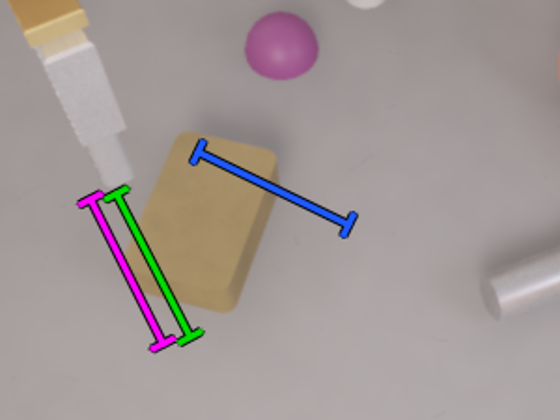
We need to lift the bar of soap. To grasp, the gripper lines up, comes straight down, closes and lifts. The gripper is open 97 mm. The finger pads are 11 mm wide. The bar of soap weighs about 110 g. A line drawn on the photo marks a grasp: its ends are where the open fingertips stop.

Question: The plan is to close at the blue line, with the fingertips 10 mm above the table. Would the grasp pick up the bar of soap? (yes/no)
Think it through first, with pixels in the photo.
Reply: Open fingertips: (198, 152) and (348, 224)
Way in: a finger hits the bar of soap at (194, 132).
Answer: no
